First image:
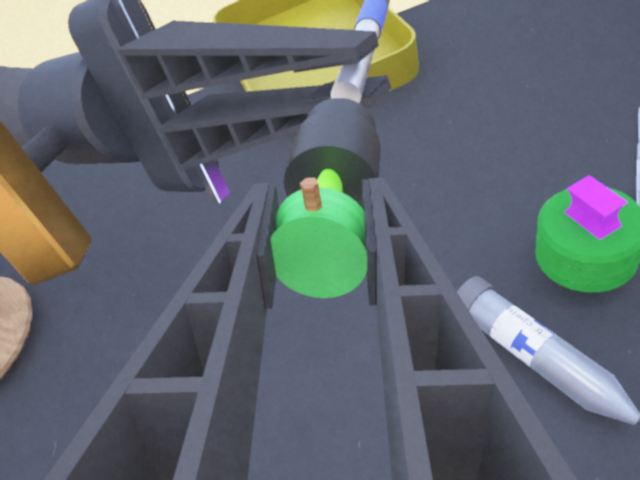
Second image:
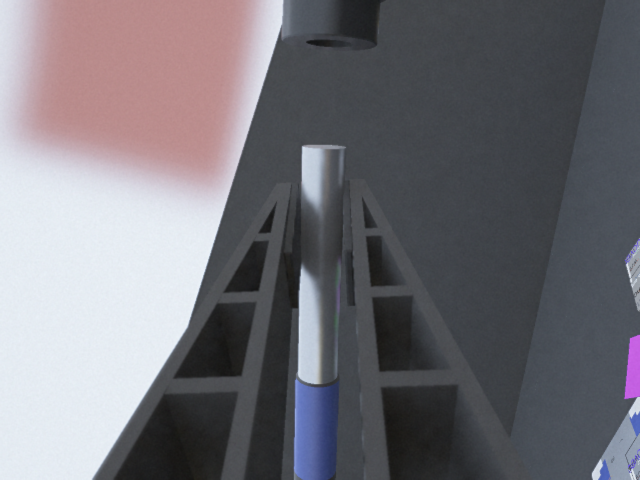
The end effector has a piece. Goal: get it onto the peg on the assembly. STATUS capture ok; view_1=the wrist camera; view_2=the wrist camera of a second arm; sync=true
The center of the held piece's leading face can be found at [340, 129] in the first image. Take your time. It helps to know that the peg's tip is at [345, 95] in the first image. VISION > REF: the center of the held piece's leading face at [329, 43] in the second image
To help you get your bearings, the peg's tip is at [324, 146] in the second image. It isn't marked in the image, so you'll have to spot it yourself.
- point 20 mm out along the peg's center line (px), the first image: [335, 126]
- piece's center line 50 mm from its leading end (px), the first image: [320, 242]
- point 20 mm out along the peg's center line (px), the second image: [326, 52]
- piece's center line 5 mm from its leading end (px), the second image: [330, 19]
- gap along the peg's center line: 22.0 mm
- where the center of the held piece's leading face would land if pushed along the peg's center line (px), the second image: [326, 146]
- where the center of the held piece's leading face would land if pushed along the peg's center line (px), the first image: [351, 95]

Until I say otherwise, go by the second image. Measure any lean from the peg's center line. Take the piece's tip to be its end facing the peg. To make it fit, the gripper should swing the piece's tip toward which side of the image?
Right

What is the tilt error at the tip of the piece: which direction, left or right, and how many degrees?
Left, 2°

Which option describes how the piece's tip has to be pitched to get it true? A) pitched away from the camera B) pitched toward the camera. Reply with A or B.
A

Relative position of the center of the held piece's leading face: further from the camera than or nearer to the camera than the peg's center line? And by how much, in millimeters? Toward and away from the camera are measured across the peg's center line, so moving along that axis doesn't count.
further, 1.8 mm

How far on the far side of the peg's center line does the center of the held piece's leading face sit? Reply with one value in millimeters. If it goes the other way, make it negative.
1.8

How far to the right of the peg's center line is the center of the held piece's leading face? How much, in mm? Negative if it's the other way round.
0.4
